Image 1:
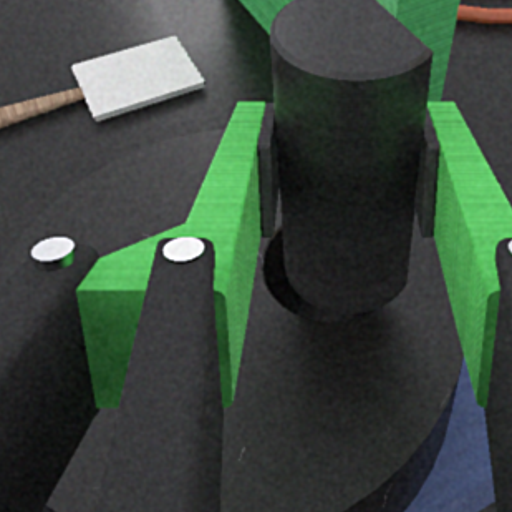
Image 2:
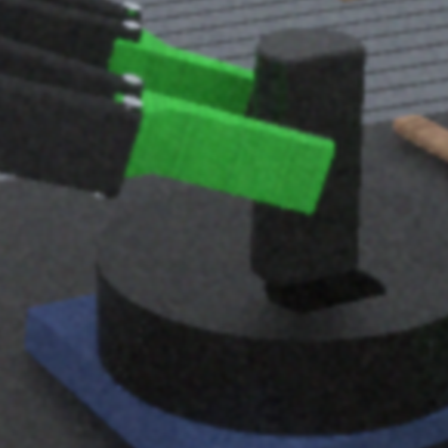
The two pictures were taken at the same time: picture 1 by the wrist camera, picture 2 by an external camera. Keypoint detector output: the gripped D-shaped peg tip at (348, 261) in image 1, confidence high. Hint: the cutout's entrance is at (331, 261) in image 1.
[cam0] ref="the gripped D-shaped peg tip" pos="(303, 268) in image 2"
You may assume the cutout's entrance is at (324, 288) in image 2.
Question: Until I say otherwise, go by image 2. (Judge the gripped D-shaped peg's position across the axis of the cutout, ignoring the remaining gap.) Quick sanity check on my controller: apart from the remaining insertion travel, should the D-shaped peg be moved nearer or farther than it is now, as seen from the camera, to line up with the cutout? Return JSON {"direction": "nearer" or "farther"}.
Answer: {"direction": "farther"}
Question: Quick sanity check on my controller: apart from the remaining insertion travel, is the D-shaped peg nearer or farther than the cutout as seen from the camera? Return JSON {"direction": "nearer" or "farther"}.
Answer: {"direction": "nearer"}
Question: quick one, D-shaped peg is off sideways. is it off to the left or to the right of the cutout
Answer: to the left
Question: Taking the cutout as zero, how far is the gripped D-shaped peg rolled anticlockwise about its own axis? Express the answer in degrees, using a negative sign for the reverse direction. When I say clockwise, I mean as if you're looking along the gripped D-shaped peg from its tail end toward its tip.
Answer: -1
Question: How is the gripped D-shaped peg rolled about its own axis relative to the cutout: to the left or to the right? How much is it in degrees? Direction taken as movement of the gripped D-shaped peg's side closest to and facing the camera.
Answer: Left, 1°
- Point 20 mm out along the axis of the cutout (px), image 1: (331, 201)
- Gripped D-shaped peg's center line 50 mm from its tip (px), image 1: (353, 74)
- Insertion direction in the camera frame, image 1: [0.00, 0.77, 0.63]
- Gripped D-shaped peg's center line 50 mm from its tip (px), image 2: (309, 82)
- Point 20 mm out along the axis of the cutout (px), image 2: (326, 216)
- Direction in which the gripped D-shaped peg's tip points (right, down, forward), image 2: [0.00, 0.93, 0.37]
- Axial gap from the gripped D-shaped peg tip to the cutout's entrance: 7.3 mm
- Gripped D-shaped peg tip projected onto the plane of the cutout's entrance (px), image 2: (302, 294)
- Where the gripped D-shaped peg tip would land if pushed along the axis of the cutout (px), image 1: (347, 282)
